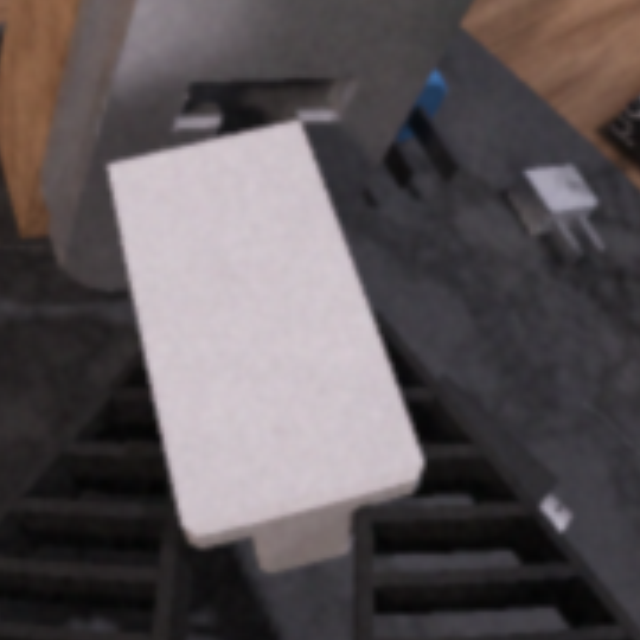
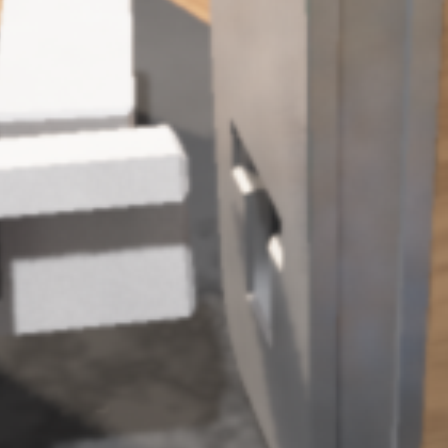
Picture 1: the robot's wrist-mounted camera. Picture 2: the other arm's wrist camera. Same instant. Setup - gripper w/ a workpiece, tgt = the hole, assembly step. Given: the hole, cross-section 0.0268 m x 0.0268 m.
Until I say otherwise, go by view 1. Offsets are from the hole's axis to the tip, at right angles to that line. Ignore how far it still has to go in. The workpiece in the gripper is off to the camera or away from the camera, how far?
To the camera, 4.9 mm.
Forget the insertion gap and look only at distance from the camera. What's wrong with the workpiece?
Too close to the camera.
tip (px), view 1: (211, 194)
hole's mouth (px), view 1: (250, 146)
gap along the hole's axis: 8.5 mm
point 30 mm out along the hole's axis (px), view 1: (326, 306)
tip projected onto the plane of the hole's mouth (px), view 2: (241, 214)
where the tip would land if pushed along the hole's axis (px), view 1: (193, 151)
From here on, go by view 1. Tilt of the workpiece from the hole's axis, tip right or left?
right
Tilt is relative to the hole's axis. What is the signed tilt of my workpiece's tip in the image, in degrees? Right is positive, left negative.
6.1°
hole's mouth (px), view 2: (257, 246)
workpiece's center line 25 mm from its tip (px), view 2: (21, 238)
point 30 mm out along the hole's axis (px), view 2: (57, 280)
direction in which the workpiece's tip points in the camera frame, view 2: [0.98, -0.10, 0.17]
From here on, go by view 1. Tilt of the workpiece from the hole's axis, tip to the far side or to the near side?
far side
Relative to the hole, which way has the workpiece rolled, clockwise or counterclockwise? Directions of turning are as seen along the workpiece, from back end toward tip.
counterclockwise
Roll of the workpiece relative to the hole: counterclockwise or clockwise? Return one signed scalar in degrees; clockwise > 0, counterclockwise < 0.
-22.1
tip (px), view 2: (187, 223)
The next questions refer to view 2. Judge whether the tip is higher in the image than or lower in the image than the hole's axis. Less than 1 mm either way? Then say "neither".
higher
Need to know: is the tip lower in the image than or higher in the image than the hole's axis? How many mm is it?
higher, 5.3 mm
